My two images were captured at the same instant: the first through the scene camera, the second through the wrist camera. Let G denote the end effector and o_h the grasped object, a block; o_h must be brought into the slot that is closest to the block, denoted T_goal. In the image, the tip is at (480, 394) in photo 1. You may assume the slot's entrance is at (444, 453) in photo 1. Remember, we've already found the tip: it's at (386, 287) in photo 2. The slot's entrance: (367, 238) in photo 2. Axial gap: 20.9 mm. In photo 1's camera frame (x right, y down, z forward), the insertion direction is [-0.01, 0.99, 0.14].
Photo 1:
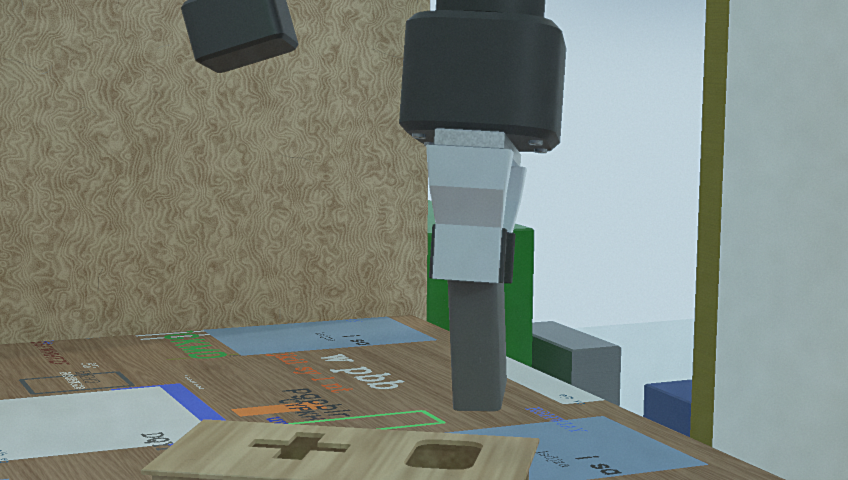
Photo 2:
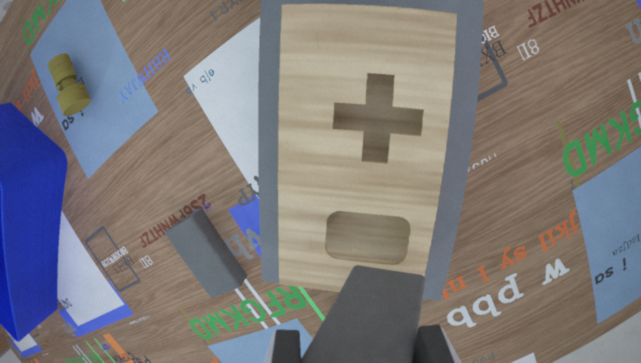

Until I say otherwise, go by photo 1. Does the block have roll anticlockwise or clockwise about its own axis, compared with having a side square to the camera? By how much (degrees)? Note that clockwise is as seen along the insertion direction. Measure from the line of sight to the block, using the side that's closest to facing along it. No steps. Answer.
6 deg clockwise
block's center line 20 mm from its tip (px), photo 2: (377, 315)
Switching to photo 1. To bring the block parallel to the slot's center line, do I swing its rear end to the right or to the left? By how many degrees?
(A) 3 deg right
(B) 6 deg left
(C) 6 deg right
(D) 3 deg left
A
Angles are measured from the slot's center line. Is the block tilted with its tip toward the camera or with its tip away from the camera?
It's tilted 10° with its tip away from the camera.
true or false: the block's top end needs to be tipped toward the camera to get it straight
false
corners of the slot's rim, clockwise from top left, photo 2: (326, 209), (412, 217), (404, 266), (324, 257)
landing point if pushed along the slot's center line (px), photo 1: (479, 448)
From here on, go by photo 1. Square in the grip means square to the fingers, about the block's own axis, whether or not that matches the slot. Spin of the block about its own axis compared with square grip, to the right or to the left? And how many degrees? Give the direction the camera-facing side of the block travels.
1 deg left
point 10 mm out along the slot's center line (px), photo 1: (444, 427)
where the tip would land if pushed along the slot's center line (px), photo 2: (387, 262)
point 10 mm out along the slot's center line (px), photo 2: (366, 249)
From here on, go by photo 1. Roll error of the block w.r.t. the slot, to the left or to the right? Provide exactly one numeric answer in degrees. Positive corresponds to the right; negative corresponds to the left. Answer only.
+2
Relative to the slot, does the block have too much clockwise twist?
No.
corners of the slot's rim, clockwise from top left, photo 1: (419, 438), (485, 442), (470, 470), (400, 466)
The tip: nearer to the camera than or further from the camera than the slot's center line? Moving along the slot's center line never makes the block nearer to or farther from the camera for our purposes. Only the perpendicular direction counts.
further
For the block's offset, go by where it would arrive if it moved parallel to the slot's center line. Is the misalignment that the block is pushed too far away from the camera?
Yes
